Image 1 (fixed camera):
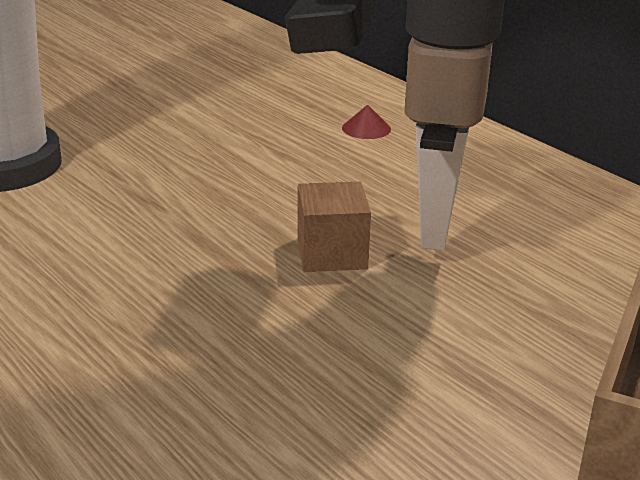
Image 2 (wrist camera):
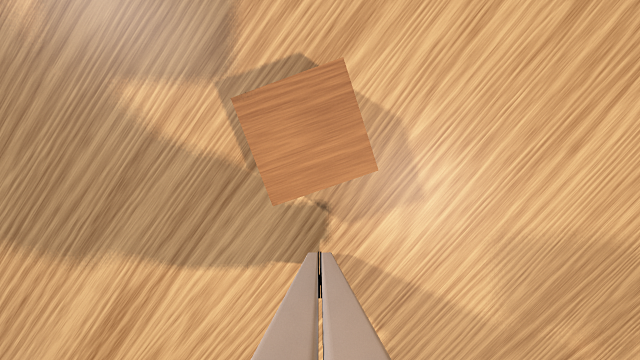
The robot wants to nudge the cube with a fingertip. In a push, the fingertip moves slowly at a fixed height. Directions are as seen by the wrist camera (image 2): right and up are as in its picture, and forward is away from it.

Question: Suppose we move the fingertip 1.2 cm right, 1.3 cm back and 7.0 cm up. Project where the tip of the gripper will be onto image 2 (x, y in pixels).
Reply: (344, 123)

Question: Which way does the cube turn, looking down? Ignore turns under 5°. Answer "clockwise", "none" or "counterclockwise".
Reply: counterclockwise
